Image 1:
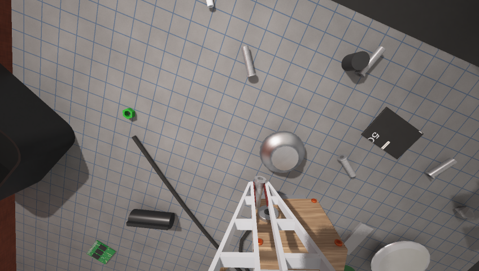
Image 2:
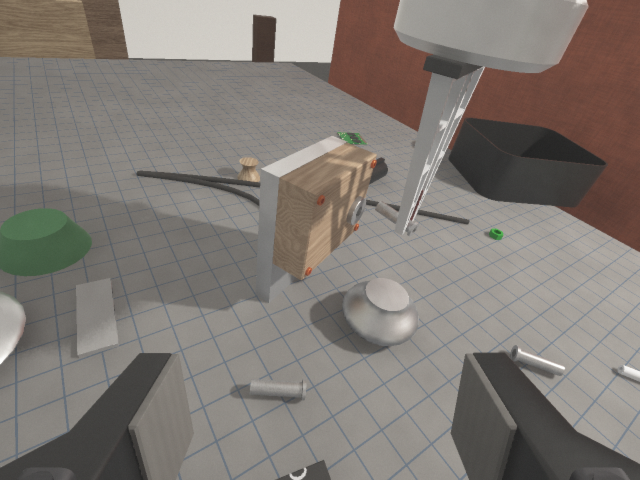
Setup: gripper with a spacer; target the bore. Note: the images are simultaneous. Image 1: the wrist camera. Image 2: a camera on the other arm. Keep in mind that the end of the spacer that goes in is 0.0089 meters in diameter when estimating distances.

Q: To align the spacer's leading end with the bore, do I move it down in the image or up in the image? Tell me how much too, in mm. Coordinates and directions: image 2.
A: down, 10.5 mm
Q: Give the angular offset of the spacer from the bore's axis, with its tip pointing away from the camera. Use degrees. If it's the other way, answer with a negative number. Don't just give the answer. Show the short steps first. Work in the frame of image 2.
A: If it were straight, the spacer would be seen about 76° from end-on
It's seen about 70° from end-on
Its tail end leans 76 - 70 = 6° closer to the camera, so its tip points farther from the camera
Final answer: 6
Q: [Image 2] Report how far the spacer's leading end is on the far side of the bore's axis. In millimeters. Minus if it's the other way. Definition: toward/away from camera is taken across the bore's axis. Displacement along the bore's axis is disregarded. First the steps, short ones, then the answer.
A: Image 2: tip at (378, 205), bore at (359, 211)
Image 1: tip at (255, 206), bore at (268, 211)
Let g be the gap along the axis, d the offset away from image 2's camera, and s the offset downward in image 2
s ≈ -10.5 mm
In image 2 it looks 11.8 mm out along the axis: 0.96 g + 0.29 d + 0.01 s = 11.8
In image 1 it looks -13.8 mm across the axis (right is positive): -0.91 d + 0.41 s = -13.8
Solving: g = 9.2 mm, d = 10.4 mm
Final answer: 10.4
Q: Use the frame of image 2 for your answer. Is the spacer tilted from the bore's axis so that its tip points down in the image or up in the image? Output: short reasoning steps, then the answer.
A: Tip at (378, 205)
30 mm back along its center line: (410, 227)
If it were straight, that would be at (414, 222)
The difference has a component of 6.6 px down in the image
At about 1.37 px/mm, that's 6.6 / 1.37 = 4.8 mm
Its tail end leans asin(4.8 / 30) = 9° that way, so its tip points up in the image
Final answer: up
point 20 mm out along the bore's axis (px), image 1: (268, 196)
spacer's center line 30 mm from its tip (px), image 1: (259, 181)
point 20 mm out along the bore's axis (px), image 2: (382, 223)
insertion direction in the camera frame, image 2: [-0.83, -0.44, 0.35]
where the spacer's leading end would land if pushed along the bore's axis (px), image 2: (368, 201)
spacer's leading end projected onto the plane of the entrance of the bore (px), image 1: (255, 214)
